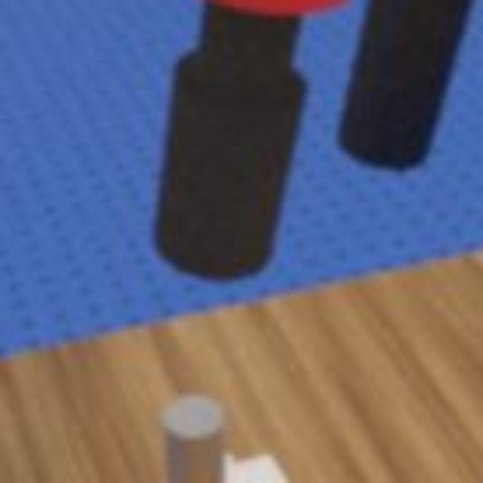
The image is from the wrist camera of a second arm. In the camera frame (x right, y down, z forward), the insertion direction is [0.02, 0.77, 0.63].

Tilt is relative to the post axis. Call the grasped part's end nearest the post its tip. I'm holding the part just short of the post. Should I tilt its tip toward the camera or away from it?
Toward the camera.
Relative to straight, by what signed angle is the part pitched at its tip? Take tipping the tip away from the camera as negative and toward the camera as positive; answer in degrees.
-4°
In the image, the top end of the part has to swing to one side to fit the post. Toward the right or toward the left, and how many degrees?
Toward the left, 9°
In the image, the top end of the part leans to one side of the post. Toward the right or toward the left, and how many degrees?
Toward the right, 9°
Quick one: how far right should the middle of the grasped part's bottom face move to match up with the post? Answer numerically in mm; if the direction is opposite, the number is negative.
-3.1
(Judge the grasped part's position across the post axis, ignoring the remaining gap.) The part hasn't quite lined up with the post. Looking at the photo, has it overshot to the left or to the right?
It has overshot to the right.
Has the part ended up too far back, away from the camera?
Yes
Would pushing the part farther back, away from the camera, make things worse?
Yes
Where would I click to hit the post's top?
(193, 416)
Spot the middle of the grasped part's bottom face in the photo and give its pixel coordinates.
(212, 245)
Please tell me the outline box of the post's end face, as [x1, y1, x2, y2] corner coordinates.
[162, 396, 224, 436]
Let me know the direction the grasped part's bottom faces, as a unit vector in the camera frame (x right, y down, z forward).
[-0.14, 0.73, 0.67]
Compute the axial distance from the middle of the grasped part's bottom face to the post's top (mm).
20.1 mm
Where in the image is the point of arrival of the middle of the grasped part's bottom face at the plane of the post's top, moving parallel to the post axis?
(216, 375)
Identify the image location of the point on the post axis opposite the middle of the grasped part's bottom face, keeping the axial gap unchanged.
(187, 284)
